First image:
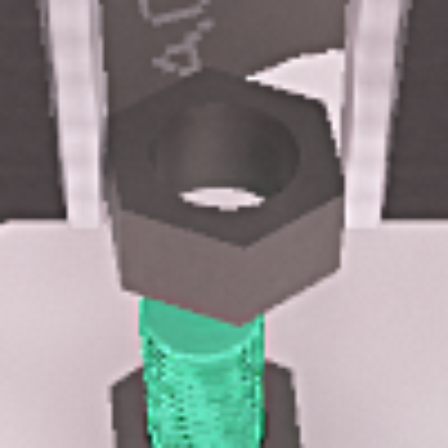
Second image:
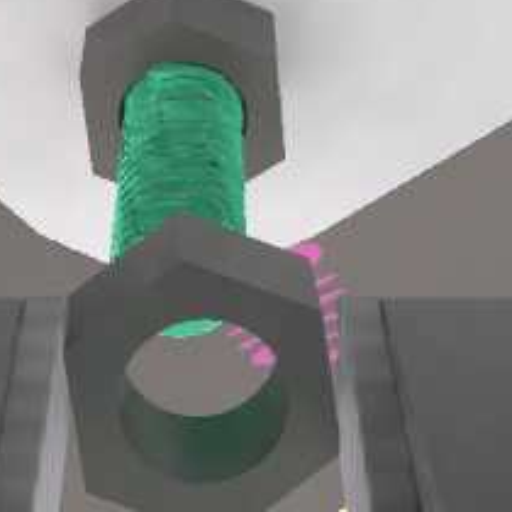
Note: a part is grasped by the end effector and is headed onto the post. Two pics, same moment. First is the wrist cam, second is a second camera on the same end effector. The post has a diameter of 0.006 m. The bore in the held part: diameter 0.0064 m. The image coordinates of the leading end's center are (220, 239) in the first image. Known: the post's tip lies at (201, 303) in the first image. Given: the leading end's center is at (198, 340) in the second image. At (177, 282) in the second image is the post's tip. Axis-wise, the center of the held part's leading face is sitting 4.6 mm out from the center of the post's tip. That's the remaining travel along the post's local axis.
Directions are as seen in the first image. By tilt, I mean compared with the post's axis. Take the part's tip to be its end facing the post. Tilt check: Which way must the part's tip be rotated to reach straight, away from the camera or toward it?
The tip must be rotated 13° away from the camera.
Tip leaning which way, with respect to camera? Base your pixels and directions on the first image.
Toward the camera.
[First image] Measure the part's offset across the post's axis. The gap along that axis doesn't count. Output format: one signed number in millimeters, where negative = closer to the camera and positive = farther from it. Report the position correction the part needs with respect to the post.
-0.7
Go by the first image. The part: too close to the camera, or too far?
Too far
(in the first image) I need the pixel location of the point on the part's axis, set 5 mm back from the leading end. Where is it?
(225, 155)
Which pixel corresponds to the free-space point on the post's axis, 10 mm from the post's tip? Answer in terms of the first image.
(197, 186)
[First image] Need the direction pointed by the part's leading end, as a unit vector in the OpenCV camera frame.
[-0.04, 0.59, 0.81]
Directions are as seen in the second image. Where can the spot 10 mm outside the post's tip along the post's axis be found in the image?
(172, 452)
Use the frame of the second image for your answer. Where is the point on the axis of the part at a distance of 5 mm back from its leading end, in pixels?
(203, 401)
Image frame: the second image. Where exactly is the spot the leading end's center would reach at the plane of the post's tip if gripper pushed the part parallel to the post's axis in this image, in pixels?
(199, 268)
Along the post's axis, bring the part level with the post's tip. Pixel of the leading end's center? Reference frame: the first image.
(221, 290)
